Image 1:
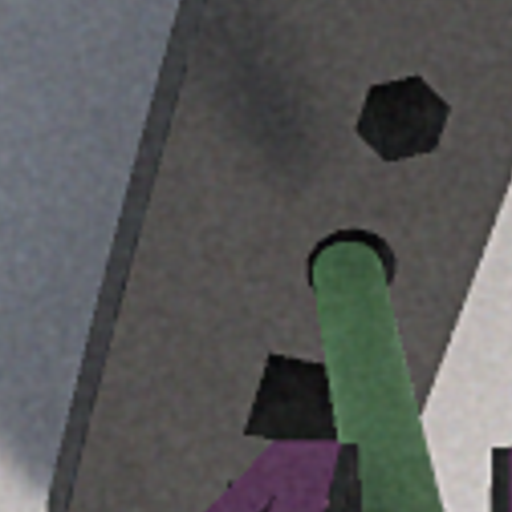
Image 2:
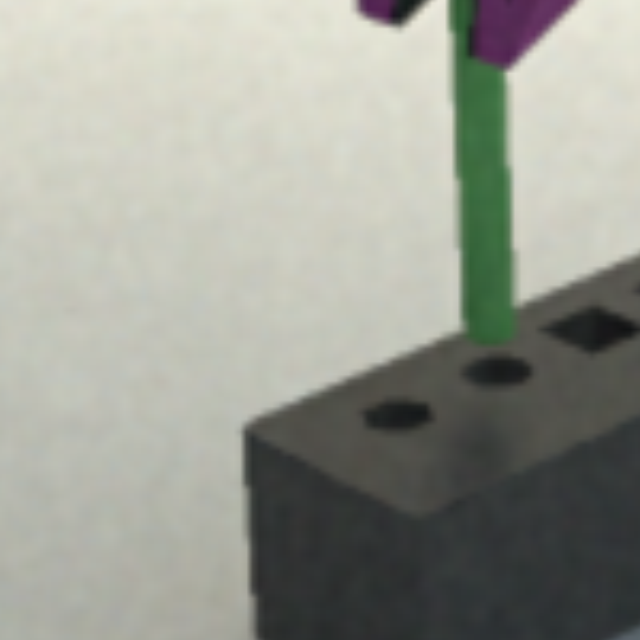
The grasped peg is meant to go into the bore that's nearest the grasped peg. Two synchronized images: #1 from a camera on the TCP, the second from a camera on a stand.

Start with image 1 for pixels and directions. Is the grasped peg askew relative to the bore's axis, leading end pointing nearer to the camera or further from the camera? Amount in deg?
Further, 1.4 deg

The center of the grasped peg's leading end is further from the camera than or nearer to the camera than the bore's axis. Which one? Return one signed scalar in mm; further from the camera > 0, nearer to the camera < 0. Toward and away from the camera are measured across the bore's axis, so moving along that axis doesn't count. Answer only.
-3.4

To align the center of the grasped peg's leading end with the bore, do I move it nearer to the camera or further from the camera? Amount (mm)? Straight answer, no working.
Further, 3.4 mm
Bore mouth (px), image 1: [351, 268]
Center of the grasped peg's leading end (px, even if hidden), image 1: [347, 270]
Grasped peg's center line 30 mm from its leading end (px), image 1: [384, 451]
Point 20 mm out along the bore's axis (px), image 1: [374, 378]
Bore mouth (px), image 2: [497, 371]
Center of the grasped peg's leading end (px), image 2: [489, 335]
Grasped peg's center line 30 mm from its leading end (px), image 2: [480, 105]
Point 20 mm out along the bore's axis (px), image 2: [493, 220]
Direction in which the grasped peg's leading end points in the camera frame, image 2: [0.04, 0.93, 0.37]
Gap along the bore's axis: 6.5 mm
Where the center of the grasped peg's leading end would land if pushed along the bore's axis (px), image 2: [491, 384]
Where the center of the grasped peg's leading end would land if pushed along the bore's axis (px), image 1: [340, 238]

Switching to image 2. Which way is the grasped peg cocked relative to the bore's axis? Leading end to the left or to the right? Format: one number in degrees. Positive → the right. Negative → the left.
+0.4

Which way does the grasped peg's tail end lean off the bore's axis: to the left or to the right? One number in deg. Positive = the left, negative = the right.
+0.4
